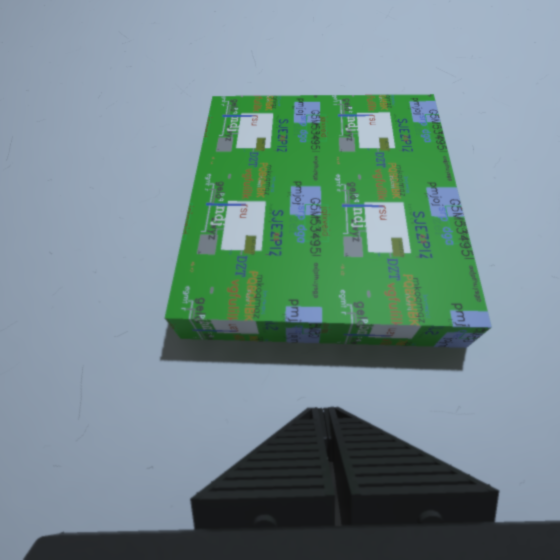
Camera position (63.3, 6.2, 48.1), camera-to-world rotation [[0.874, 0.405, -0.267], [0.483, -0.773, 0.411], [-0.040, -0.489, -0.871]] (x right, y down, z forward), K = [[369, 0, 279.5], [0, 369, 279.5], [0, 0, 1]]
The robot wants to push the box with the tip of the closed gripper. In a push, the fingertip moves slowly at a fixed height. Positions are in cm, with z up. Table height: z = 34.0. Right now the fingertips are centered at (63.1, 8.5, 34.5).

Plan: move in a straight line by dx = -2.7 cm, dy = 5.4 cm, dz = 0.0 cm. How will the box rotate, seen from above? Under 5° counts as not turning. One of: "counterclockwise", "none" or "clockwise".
none
